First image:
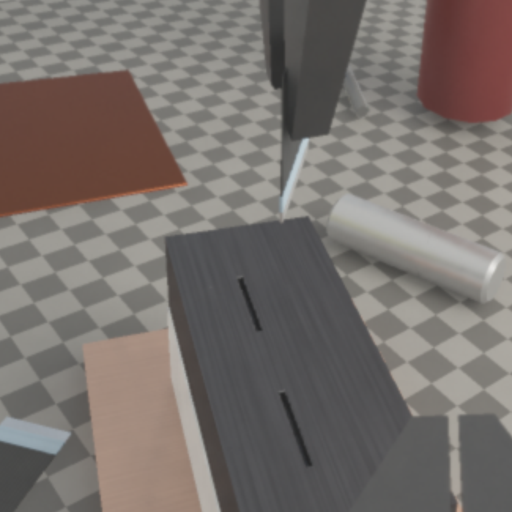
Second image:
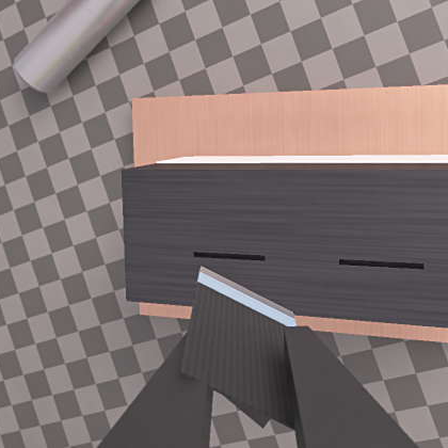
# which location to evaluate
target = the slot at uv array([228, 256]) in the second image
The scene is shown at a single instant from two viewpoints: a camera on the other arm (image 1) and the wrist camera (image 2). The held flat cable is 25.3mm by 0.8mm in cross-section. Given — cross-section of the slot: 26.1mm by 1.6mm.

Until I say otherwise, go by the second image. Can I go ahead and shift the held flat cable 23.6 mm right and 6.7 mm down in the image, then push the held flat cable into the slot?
Not yet. That move goes the wrong way. Swing the held flat cable's back end 18° left and 5° up in the image, pivoting on its tip. Turn it 30° counterclockwise, as seen from its back end. Shift the held flat cable 23.6 mm left and 6.7 mm down in the image. Then push it straight in.
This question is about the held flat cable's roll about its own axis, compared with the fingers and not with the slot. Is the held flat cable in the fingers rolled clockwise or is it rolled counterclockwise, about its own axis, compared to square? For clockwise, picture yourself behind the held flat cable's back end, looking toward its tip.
Clockwise
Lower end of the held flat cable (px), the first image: x=294, y=184
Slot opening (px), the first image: x=249, y=302
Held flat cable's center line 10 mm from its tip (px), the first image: x=295, y=158
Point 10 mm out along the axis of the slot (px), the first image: x=249, y=276
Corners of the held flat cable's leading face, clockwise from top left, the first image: x=304, y=149, x=307, y=149, x=282, y=221, x=279, y=221
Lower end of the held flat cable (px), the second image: x=246, y=290
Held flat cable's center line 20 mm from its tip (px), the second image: x=248, y=327
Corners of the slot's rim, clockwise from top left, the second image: x=193, y=252, x=264, y=256, x=264, y=260, x=193, y=257
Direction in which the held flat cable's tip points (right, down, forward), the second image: [0.02, -0.15, 0.99]
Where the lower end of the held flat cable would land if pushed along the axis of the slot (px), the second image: x=294, y=242
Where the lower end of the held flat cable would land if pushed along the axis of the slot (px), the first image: x=289, y=350
